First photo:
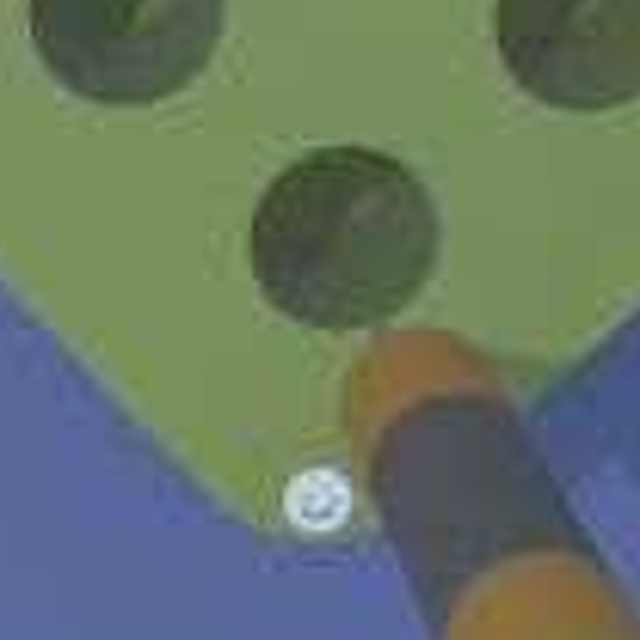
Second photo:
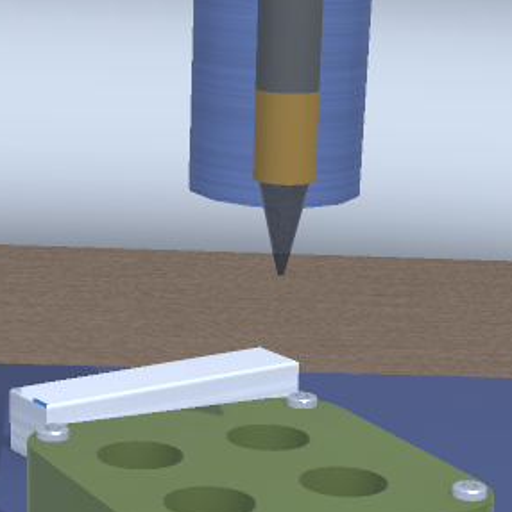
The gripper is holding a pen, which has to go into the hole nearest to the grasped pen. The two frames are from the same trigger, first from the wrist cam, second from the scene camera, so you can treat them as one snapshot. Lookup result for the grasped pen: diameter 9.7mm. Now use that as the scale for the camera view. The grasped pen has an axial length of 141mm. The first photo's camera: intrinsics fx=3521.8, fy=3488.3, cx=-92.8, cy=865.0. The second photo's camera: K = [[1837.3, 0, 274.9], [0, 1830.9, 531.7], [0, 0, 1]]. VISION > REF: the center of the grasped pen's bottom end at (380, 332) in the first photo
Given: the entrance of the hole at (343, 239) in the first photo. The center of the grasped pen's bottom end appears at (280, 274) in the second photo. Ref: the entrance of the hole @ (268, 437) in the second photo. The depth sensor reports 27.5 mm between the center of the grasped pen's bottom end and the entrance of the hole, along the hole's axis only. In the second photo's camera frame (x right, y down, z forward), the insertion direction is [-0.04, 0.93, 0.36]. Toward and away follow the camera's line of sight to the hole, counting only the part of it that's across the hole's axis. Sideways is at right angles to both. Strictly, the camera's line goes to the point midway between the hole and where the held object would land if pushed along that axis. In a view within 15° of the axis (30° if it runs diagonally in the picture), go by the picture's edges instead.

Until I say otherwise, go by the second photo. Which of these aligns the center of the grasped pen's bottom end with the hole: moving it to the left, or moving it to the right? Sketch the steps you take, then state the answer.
Leading end at (280, 274), hole at (268, 437)
Gap along the axis ≈ 27.5 mm
Pushed straight in, it lands at (273, 440)
Its miss has a component of 5.1 px to the right
Scale that way ≈ 6.14 px/mm
Offset = 5.1 / 6.14 = 0.8 mm
Answer: left

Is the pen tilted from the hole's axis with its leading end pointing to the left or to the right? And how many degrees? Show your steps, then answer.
Leading end at (280, 274)
30 mm back along its center line: (287, 80)
If it were straight, that would be at (289, 80)
The difference has a component of 2.0 px to the left
At about 6.62 px/mm, that's 2.0 / 6.62 = 0.3 mm
Its rear end leans asin(0.3 / 30) = 1° that way, so its leading end points to the right
Answer: right, 1°

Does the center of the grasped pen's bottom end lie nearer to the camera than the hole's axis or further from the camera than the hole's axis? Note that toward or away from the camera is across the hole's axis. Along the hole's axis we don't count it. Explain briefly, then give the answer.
The second photo: leading end at (280, 274), hole at (268, 437)
The first photo: leading end at (380, 332), hole at (343, 239)
Let g be the gap along the axis, d the offset away from the second photo's camera, and s the offset to the right in the second photo
s ≈ 0.8 mm
In the second photo it looks 25.6 mm out along the axis: 0.95 g + 0.31 d = 25.6
In the first photo it looks 6.5 mm out along the axis: 0.3 g + 0.93 d - 0.23 s = 6.5
Solving: g = 27.5 mm, d = -1.7 mm
Answer: nearer
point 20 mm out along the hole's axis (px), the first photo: (381, 318)
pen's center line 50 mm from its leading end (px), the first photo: (518, 601)
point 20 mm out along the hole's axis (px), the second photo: (273, 318)
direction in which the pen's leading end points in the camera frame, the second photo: [-0.03, 0.93, 0.37]
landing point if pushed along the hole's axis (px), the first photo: (328, 222)
